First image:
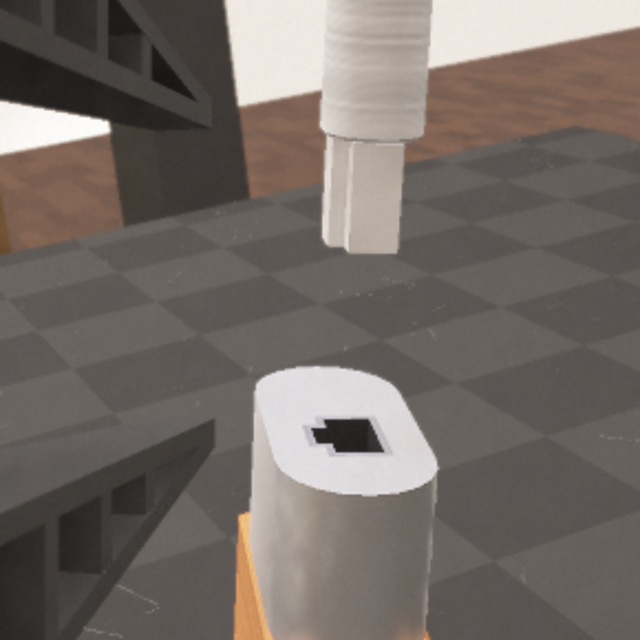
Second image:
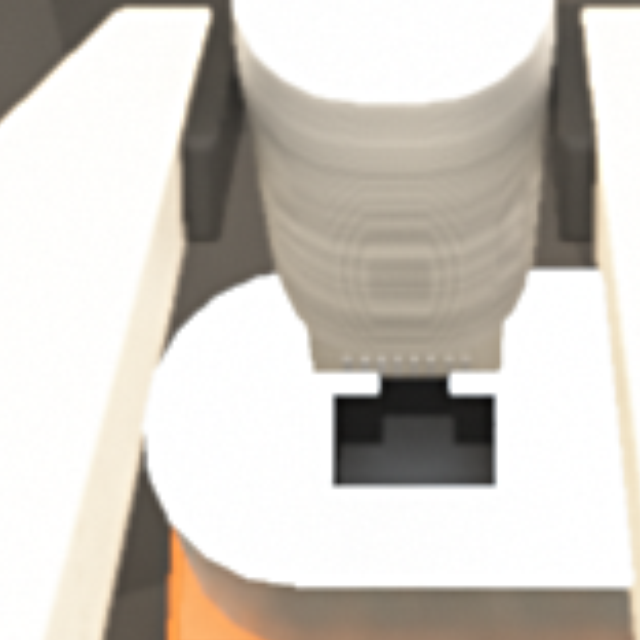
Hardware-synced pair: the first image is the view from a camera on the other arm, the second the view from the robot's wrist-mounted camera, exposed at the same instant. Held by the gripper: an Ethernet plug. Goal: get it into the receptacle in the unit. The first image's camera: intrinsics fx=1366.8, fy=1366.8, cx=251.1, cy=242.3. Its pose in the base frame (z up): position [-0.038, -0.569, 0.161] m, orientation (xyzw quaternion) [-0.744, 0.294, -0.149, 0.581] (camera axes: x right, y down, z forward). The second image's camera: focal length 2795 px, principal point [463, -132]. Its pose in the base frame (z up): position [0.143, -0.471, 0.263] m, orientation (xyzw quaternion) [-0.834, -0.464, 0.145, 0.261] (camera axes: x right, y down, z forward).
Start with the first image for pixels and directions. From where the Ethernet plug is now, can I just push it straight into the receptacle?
Yes. It's lined up and straight, so push it straight in.

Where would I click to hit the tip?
[364, 242]

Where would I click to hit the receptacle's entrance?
[352, 435]

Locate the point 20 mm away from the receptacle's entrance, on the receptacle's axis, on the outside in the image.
[361, 300]

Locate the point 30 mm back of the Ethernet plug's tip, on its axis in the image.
[377, 19]

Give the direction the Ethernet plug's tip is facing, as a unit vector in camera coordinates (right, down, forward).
[-0.04, 0.96, 0.26]

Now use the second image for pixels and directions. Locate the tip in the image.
[407, 323]

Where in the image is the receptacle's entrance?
[414, 438]

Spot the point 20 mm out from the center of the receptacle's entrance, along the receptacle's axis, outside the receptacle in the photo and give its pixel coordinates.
[409, 359]

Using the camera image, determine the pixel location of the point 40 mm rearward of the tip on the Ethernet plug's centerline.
[397, 82]

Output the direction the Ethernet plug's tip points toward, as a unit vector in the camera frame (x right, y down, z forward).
[-0.01, 0.44, 0.90]

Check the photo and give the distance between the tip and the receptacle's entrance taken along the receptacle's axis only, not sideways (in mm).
28 mm

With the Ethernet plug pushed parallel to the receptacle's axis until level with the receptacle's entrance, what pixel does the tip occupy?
[414, 439]

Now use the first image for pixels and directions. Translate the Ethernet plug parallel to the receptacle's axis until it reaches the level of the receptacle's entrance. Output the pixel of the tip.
[353, 435]

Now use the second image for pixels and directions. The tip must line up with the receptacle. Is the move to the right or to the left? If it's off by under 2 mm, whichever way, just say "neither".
neither
